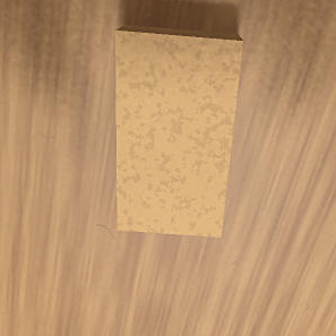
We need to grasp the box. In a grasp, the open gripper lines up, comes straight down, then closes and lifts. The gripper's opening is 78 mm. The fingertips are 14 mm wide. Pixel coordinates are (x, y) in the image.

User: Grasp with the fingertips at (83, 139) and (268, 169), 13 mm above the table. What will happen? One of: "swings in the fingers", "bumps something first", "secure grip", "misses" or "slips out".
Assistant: secure grip
